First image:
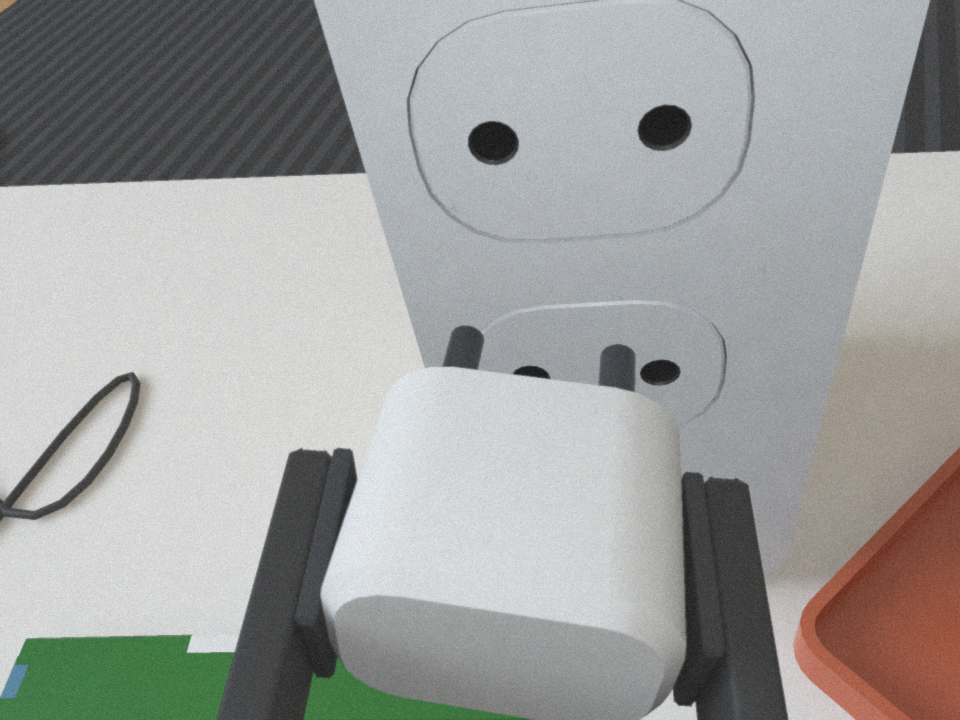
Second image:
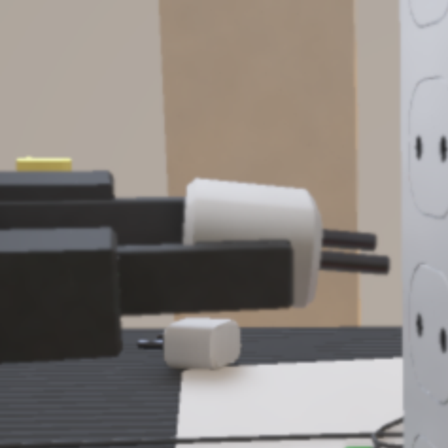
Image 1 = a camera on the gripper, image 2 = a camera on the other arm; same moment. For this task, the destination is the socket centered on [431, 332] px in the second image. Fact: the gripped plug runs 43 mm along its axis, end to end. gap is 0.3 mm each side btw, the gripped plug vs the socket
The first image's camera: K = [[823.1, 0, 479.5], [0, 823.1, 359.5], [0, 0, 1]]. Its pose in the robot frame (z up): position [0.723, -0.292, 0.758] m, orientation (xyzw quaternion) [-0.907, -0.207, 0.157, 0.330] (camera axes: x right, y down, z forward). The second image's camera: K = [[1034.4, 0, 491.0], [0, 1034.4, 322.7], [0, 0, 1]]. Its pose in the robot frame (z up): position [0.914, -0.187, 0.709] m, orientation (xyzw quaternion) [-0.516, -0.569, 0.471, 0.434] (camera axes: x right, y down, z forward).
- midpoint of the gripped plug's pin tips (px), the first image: x=542, y=345
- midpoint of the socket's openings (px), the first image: x=594, y=375
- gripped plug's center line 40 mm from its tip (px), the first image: x=498, y=636
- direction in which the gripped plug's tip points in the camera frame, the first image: [0.15, -0.67, 0.72]
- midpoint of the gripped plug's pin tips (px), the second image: x=382, y=253
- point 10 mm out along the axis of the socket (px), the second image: x=387, y=335
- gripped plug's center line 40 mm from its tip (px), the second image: x=198, y=238
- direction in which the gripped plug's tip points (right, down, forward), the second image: [0.96, 0.06, 0.29]
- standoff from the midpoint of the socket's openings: 0.97 cm
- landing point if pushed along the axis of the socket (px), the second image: x=423, y=252
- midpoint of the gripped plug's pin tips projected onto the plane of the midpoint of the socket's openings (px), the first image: x=543, y=292

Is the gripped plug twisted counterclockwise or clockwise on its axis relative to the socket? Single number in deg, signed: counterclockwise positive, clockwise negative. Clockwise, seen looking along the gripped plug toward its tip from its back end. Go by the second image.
-10

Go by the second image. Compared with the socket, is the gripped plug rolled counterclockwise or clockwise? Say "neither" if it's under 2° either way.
clockwise

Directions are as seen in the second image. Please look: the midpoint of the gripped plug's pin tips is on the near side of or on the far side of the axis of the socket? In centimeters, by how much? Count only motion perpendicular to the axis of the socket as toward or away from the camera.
far side, 0.31 cm

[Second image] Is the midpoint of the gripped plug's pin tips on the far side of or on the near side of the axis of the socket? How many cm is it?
far side, 0.31 cm

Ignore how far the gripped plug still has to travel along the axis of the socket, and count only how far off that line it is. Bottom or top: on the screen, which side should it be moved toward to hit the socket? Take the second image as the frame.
bottom

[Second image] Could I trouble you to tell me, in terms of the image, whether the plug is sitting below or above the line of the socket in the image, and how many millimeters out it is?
Above, 18.3 mm

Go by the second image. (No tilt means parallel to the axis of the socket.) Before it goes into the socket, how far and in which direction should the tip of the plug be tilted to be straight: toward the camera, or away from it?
3° away from the camera

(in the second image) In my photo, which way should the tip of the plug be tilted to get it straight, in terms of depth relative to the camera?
Away from the camera
